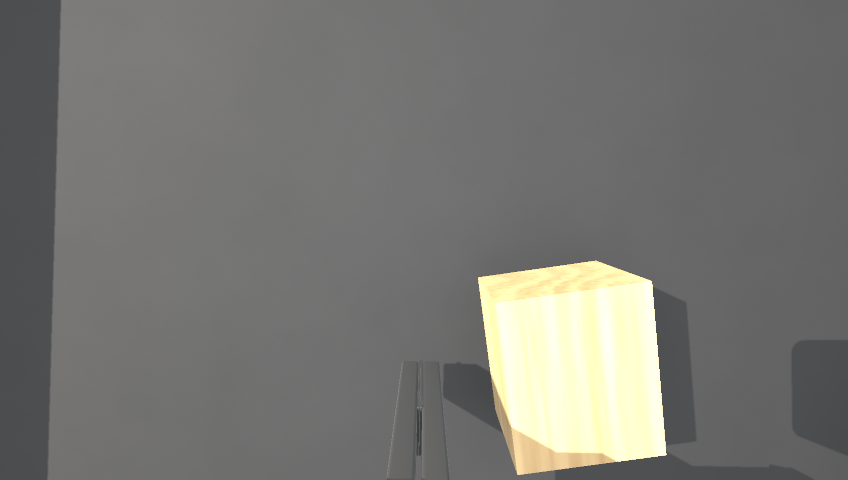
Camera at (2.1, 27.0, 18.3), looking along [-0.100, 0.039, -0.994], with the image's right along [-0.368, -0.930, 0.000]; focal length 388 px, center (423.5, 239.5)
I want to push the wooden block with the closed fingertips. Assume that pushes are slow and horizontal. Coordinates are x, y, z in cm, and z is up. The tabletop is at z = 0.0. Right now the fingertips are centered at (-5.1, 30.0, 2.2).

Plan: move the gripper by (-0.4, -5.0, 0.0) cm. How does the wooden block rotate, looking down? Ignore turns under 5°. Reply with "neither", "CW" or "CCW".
CW

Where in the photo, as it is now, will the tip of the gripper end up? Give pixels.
(531, 345)

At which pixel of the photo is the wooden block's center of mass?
(561, 355)
